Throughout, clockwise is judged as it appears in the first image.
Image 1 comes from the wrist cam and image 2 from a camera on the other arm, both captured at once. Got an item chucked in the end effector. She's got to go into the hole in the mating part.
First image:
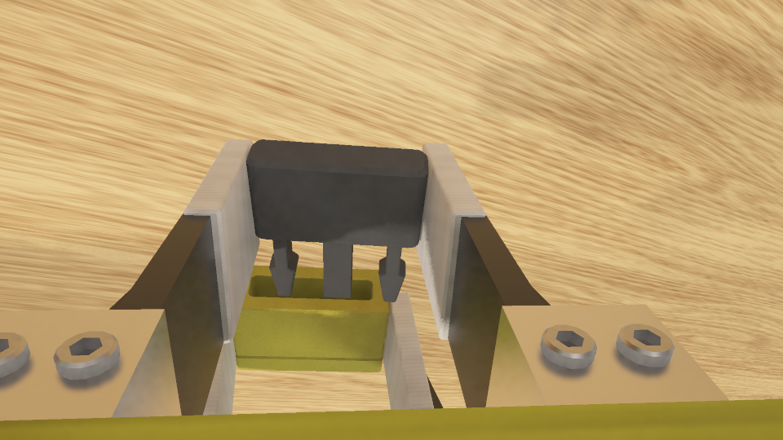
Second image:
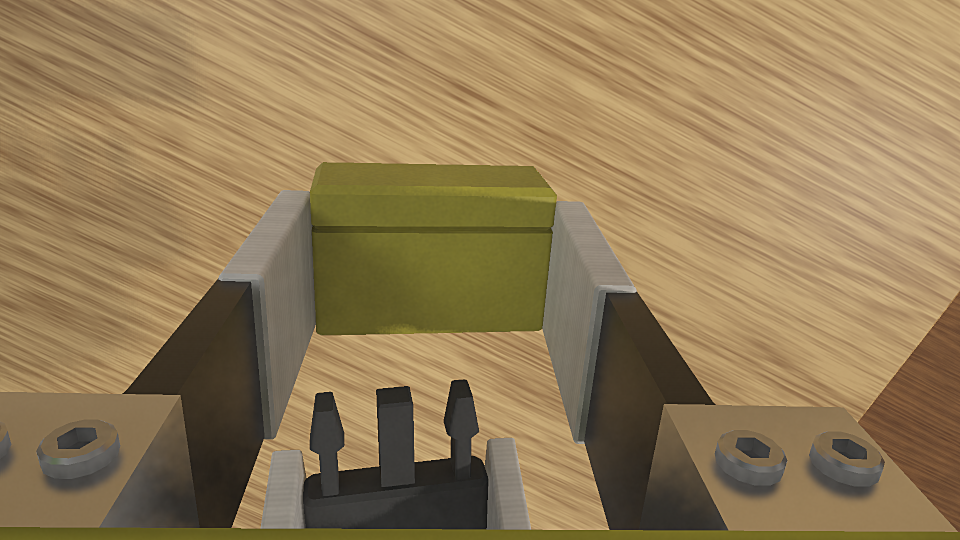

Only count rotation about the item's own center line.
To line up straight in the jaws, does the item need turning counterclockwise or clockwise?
counterclockwise
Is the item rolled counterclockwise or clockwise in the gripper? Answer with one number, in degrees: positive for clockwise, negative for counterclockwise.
5
